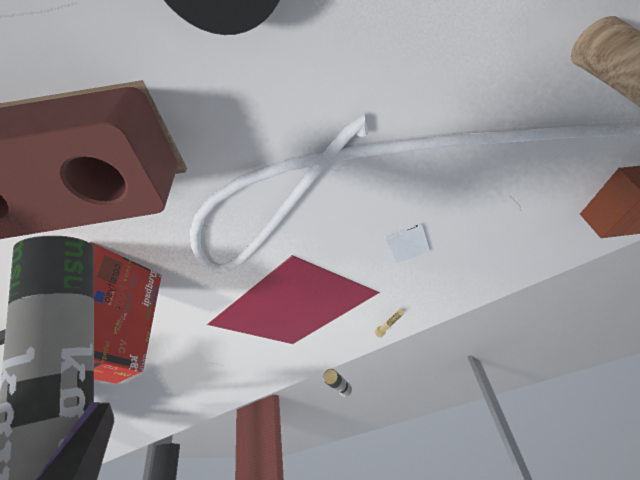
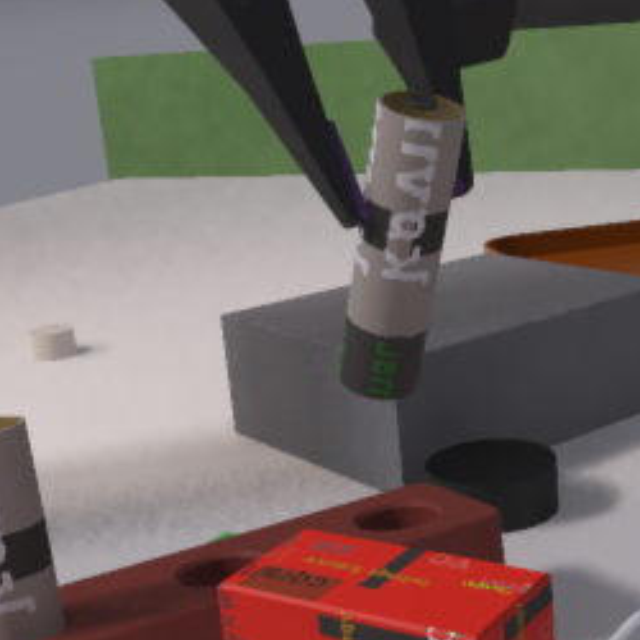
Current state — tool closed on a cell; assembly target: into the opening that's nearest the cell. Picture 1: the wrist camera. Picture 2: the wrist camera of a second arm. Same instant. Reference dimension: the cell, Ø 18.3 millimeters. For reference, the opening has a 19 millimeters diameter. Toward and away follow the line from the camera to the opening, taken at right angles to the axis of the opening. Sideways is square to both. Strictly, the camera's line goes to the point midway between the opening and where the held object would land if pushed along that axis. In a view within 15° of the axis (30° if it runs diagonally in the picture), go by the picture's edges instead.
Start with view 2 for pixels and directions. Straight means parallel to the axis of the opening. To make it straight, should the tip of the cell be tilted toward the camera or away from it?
The tip should be tilted 20° toward the camera.

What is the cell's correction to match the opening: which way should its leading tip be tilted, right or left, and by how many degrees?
Right, 14 degrees

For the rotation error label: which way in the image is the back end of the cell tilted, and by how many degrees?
Right, 14°
